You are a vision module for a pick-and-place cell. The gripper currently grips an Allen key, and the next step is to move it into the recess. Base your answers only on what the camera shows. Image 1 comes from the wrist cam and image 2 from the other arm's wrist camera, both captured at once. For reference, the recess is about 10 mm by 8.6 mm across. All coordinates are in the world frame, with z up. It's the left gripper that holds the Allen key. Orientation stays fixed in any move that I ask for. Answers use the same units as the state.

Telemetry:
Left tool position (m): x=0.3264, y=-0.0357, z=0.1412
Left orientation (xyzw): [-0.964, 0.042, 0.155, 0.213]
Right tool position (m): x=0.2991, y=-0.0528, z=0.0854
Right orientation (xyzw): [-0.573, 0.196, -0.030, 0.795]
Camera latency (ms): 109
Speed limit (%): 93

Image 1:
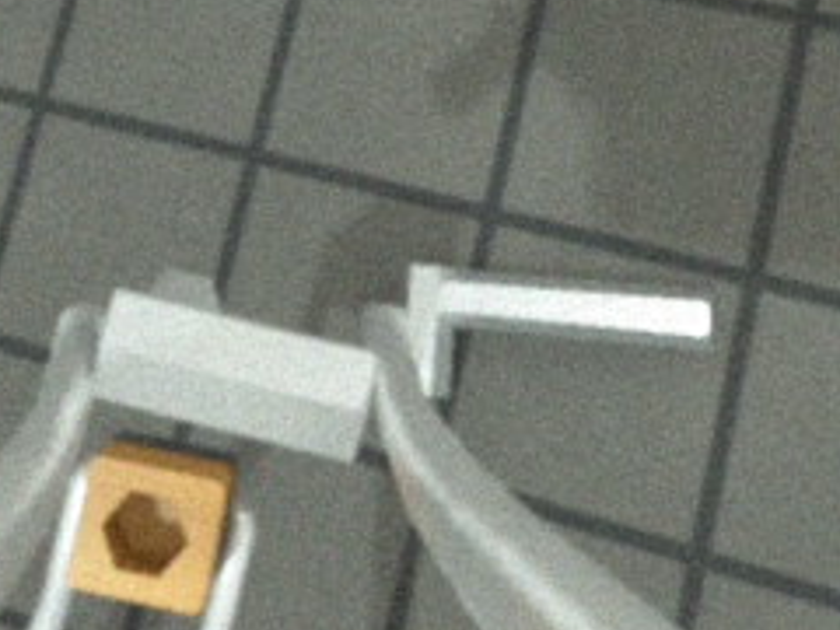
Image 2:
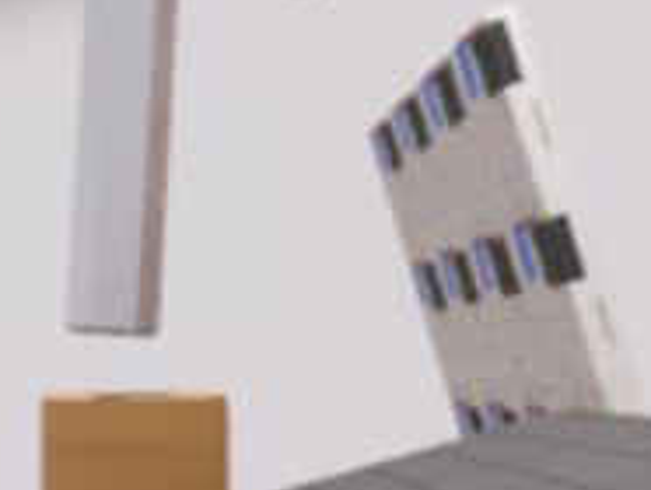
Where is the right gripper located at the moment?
x=0.2991, y=-0.0528, z=0.0854
